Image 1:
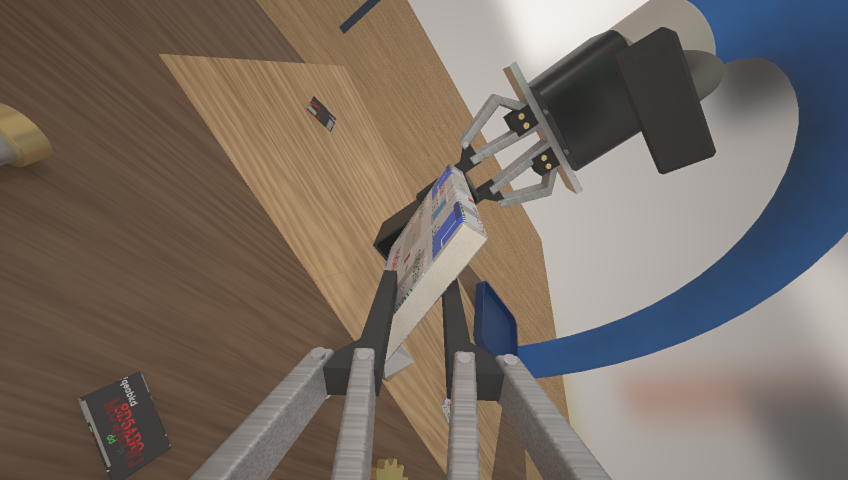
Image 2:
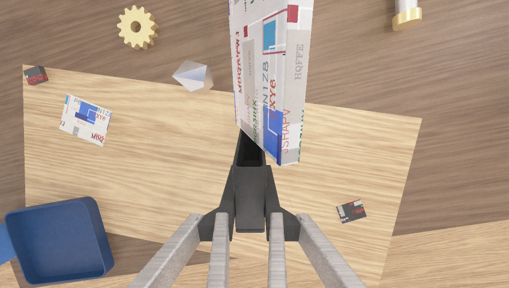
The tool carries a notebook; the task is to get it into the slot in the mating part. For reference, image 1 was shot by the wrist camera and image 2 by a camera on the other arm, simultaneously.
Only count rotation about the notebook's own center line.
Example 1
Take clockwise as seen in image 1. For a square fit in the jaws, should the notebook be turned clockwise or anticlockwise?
anticlockwise
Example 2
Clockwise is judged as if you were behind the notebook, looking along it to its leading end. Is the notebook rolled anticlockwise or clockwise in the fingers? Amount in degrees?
31 deg clockwise
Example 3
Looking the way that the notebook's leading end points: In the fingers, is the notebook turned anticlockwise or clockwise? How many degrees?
31 deg clockwise
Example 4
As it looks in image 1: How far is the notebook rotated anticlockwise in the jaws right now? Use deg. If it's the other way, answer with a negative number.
-31
